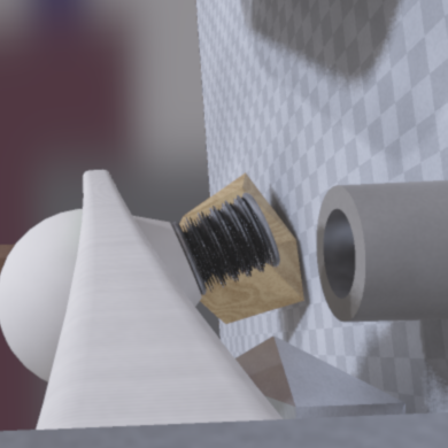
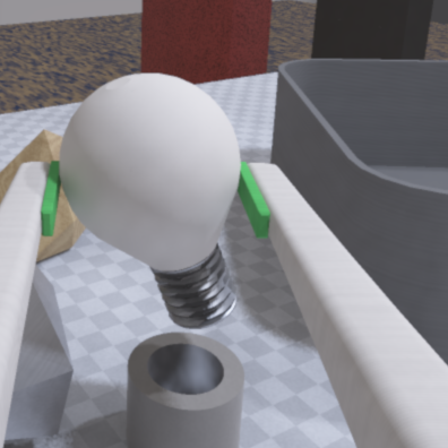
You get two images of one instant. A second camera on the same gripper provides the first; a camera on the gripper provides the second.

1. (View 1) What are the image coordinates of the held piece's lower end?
(263, 228)
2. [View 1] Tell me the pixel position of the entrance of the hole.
(338, 253)
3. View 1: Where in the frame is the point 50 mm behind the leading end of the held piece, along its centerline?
(42, 317)
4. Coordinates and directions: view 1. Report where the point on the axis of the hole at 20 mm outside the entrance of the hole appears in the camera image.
(235, 257)
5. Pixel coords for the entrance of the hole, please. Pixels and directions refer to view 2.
(185, 367)
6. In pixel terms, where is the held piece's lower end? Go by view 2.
(203, 306)
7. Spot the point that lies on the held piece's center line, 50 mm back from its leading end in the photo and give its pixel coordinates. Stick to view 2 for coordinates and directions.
(131, 119)
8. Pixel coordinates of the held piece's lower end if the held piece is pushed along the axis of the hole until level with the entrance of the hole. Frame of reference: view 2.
(200, 354)
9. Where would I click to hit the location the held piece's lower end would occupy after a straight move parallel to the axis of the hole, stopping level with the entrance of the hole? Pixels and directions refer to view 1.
(331, 225)
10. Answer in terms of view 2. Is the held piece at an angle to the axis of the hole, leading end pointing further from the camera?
yes
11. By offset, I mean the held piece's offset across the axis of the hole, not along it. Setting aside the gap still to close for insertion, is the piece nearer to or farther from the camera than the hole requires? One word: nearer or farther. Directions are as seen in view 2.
farther
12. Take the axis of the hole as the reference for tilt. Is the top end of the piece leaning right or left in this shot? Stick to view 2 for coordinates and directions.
Left.
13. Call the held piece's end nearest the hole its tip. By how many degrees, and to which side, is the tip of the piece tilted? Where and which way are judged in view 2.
20° to the right
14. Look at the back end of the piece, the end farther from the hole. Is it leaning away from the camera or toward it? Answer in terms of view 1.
Away
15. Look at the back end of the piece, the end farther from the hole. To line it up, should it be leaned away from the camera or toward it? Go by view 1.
Toward it
